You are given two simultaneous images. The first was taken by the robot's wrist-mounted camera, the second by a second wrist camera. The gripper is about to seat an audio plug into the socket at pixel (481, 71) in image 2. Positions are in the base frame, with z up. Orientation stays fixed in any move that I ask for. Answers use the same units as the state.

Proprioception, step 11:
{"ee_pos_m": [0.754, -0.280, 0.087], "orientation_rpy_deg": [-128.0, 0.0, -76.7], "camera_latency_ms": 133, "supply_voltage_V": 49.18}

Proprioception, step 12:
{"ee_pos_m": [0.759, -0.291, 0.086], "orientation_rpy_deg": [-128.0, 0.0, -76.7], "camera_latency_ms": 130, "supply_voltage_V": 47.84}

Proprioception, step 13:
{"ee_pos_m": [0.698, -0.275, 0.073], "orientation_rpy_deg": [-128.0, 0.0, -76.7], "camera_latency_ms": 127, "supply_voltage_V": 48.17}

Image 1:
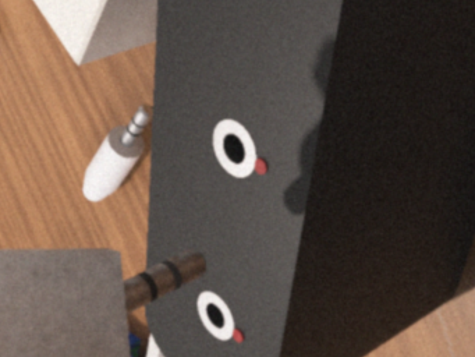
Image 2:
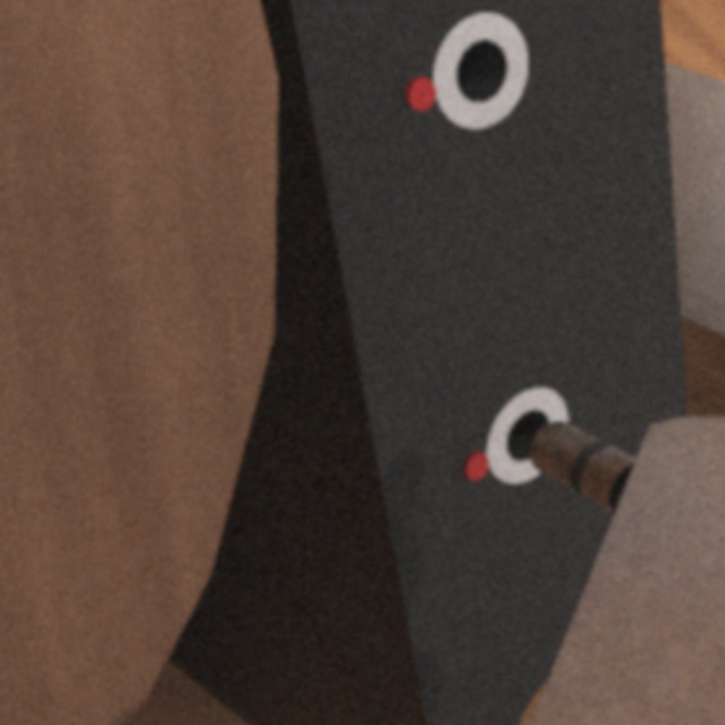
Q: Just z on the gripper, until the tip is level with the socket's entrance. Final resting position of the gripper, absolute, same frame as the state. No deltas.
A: [0.698, -0.275, 0.062]
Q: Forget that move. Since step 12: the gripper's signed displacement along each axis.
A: [-0.061, 0.016, -0.013]
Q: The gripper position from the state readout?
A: [0.698, -0.275, 0.073]
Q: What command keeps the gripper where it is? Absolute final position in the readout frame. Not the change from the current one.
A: [0.698, -0.275, 0.073]
